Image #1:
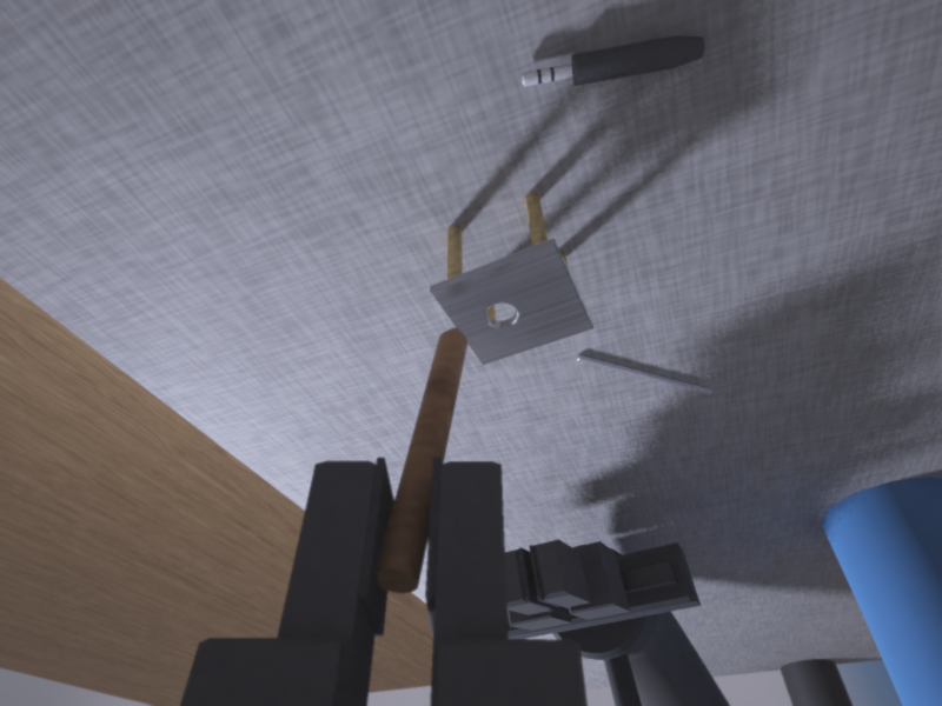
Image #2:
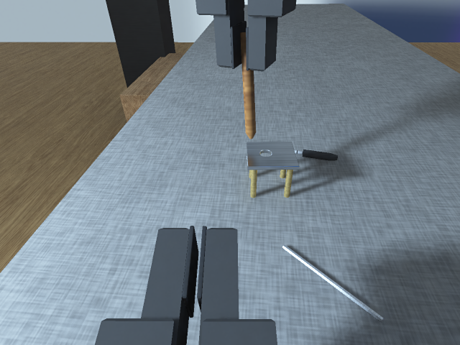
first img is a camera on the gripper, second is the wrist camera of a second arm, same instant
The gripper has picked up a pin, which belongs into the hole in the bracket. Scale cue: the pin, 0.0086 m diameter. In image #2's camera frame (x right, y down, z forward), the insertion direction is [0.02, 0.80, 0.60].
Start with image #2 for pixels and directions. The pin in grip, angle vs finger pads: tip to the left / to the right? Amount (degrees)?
7° right
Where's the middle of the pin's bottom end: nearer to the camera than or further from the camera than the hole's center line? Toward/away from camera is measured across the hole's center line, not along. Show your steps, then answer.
Image #2: tip at [251, 138], hole at [265, 153]
Image #1: tip at [455, 331], hole at [501, 315]
Let g be the gap along the axis, d the offset away from image #2's camera, and s the offset to the right in image #2
s ≈ -12.5 mm
In image #2 it looks 11.6 mm out along the axis: 0.84 g + 0.55 d + 0.02 s = 11.6
In image #1 it looks 3.5 mm out along the axis: 0.69 g - 0.7 d - 0.19 s = 3.5
Solving: g = 9.2 mm, d = 7.5 mm
Answer: further
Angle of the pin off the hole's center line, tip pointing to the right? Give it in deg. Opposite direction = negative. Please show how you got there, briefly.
Tip at [251, 138]
50 mm back along its center line: [248, 75]
If it were straight, that would be at [252, 78]
The difference has a component of 5.2 px to the left
At about 1.35 px/mm, that's 5.2 / 1.35 = 3.9 mm
Its tail end leans asin(3.9 / 50) = 4° that way, so its tip points to the right
Answer: 4
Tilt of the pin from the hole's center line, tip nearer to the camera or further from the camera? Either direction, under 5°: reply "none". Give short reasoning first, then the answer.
If it were straight, the pin would be seen about 60° from end-on
It's seen about 71° from end-on
Its tail end leans 71 - 60 = 11° further from the camera, so its tip points nearer to the camera
Answer: nearer
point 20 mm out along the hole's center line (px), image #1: [505, 363]
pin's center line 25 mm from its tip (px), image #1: [442, 387]
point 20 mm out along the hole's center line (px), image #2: [267, 131]
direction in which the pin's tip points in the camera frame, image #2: [0.08, 0.90, 0.44]
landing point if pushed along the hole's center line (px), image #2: [250, 147]
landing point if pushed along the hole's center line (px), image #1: [455, 310]
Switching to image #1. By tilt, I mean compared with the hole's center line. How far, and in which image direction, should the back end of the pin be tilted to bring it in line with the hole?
8° to the right
